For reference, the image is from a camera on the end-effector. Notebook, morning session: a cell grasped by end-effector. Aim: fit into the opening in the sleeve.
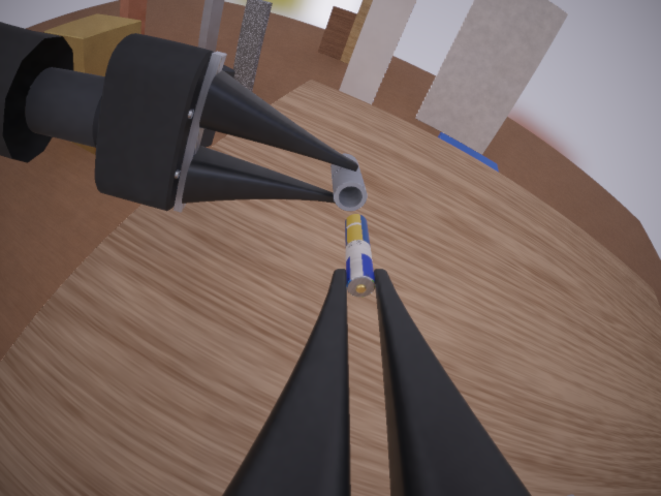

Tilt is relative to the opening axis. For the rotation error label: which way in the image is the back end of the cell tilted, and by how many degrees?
Left, 3°

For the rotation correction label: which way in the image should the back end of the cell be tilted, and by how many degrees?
Right, 3°

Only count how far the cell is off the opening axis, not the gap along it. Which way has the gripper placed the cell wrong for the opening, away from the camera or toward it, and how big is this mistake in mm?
Toward the camera, 1.6 mm.

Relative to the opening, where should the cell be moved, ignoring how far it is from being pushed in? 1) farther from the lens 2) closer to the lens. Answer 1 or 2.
1

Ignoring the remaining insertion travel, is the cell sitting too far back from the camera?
No.
